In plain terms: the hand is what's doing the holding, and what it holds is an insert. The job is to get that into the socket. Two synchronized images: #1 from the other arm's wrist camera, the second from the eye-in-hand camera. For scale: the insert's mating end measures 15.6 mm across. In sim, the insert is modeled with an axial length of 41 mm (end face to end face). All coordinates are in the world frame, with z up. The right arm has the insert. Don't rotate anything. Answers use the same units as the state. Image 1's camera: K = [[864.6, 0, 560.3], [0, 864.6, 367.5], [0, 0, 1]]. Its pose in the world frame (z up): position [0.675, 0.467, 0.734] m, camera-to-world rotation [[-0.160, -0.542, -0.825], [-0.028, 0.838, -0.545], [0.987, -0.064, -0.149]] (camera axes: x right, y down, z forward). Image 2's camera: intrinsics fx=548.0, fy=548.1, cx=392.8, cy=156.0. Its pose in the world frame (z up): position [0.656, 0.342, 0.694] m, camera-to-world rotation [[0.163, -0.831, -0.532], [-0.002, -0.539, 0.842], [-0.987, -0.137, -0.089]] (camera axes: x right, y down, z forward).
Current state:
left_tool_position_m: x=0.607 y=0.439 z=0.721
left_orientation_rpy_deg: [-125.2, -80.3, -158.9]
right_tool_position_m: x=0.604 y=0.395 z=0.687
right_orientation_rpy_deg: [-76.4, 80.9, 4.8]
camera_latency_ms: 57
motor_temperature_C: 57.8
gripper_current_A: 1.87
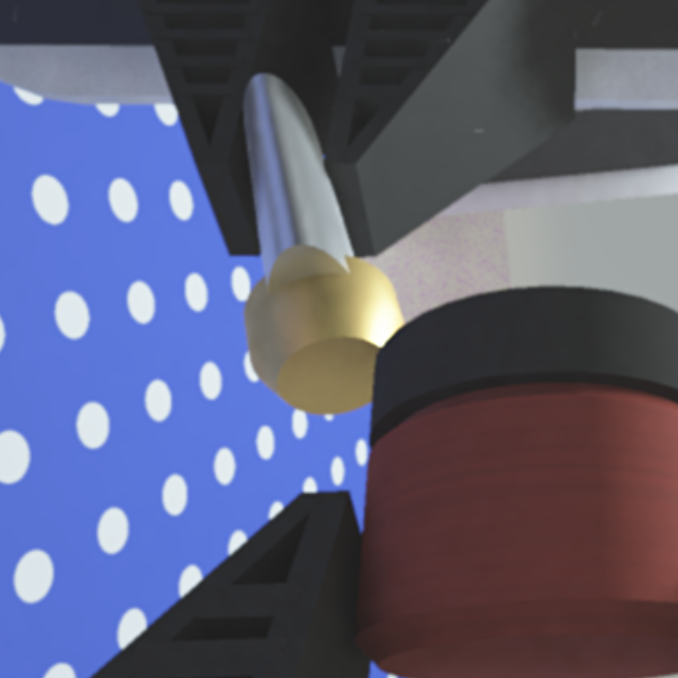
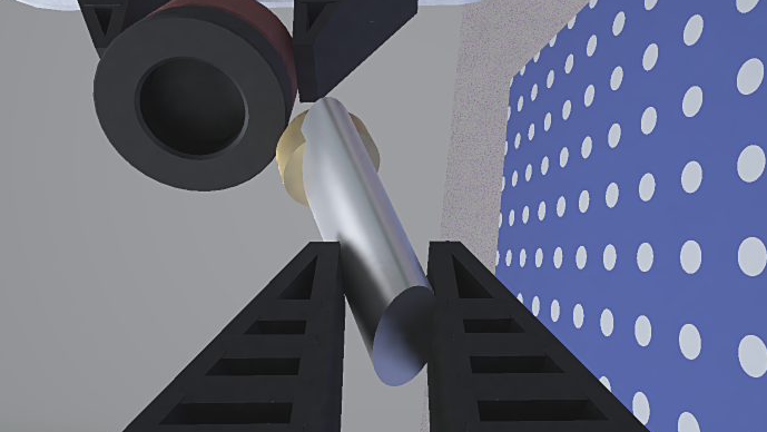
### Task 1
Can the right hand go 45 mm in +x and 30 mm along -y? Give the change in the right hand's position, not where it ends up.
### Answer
x=0.045 y=-0.030 z=0.000
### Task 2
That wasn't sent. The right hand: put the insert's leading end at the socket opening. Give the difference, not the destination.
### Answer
x=0.001 y=0.001 z=0.021
